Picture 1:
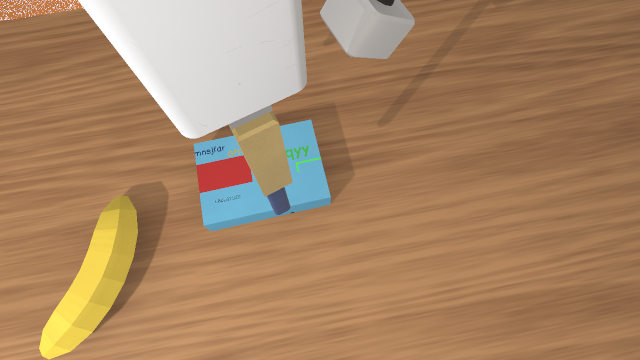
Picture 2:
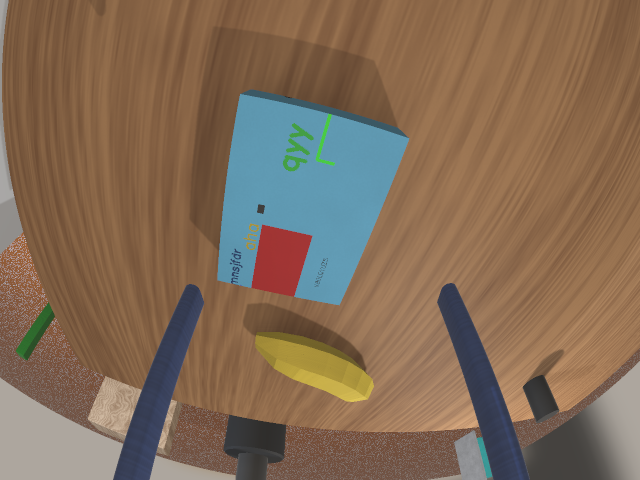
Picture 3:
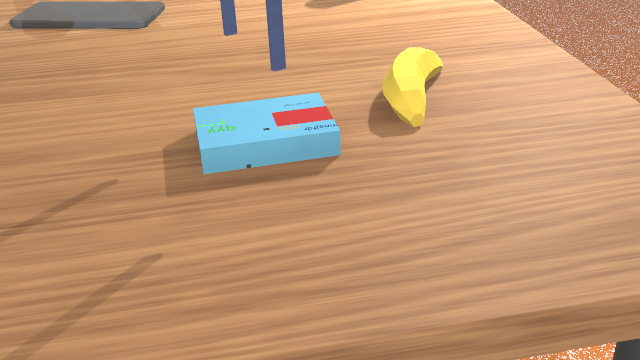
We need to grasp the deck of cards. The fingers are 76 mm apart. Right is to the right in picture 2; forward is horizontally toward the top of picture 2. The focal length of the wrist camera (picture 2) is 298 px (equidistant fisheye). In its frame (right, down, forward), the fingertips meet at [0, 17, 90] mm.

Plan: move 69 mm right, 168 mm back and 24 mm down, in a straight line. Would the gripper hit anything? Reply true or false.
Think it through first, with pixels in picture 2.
Path of the gripper's tip: [320, 297] to [406, 417]
Height above the table: 66 mm to 41 mm
Nothing is in the way.
Answer: false
